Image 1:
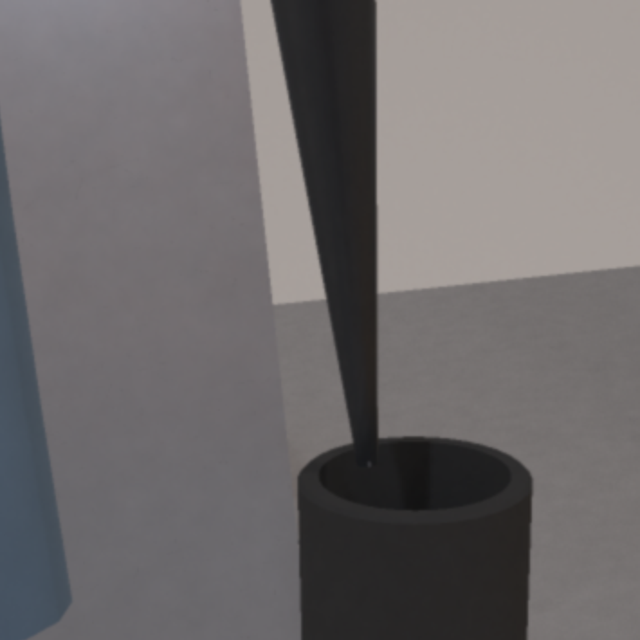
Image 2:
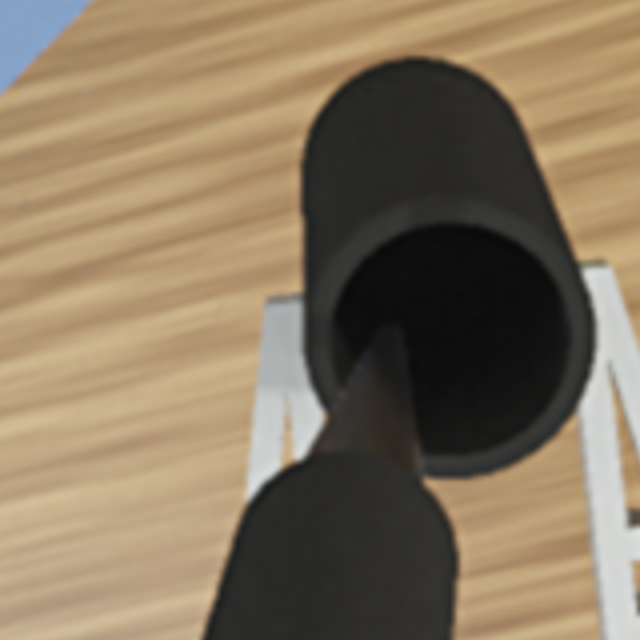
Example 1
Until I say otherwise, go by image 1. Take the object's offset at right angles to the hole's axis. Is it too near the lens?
No

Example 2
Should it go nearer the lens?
Yes

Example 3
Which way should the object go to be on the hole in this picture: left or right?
right

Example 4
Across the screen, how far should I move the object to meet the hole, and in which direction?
4 mm to the right

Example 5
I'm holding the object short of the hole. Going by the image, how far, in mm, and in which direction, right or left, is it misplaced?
4 mm, left

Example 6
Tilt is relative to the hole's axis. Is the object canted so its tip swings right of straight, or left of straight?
Right
